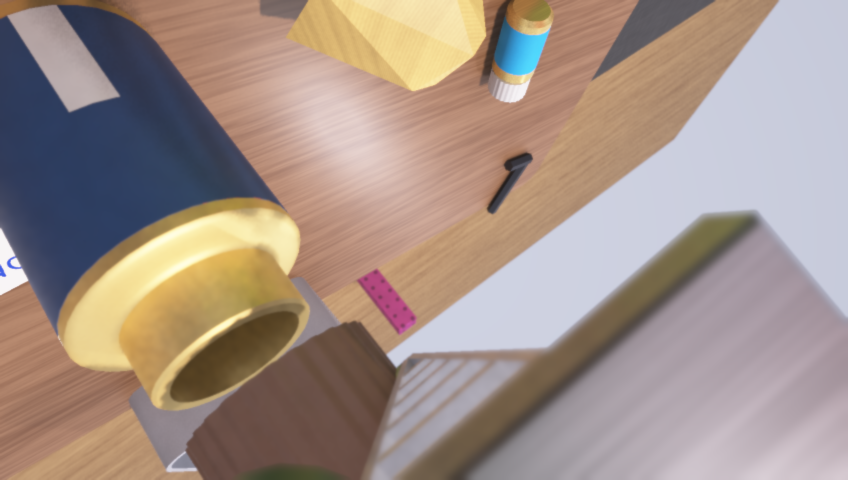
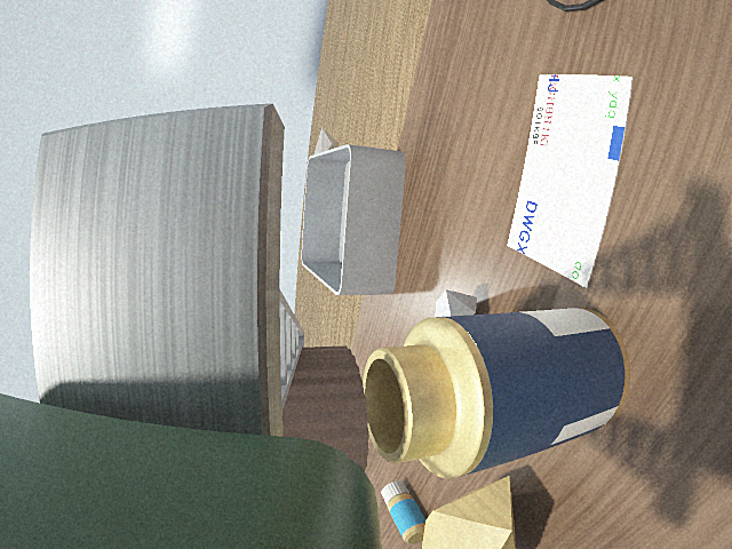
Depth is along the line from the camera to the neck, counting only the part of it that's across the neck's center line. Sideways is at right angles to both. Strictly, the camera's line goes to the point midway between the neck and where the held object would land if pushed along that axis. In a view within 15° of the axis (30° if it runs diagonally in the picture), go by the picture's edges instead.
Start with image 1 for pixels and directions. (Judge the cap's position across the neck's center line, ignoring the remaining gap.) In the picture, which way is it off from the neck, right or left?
right
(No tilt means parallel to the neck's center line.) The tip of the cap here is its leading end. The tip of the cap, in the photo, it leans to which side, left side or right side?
left
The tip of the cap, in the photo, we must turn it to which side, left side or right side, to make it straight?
right
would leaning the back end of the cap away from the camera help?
no
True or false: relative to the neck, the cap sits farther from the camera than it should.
True
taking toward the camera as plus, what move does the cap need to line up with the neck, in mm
+2 mm
